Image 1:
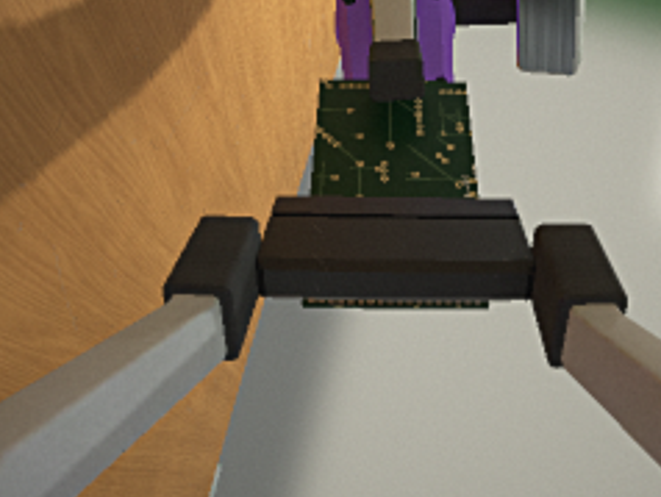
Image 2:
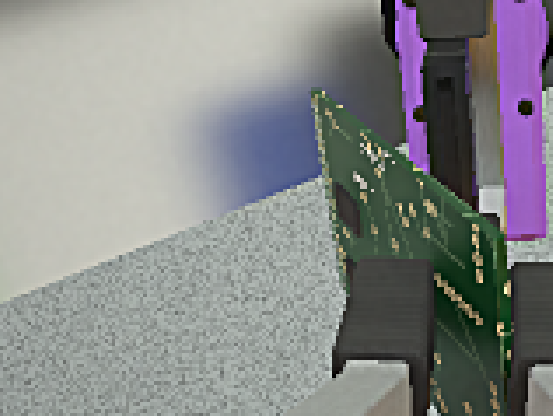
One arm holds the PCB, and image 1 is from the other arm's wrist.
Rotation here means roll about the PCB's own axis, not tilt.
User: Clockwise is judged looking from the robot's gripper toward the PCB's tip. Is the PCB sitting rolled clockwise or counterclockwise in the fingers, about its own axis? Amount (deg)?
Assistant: counterclockwise, 6.5°

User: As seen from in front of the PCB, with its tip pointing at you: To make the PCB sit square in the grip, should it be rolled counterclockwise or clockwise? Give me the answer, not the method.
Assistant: counterclockwise
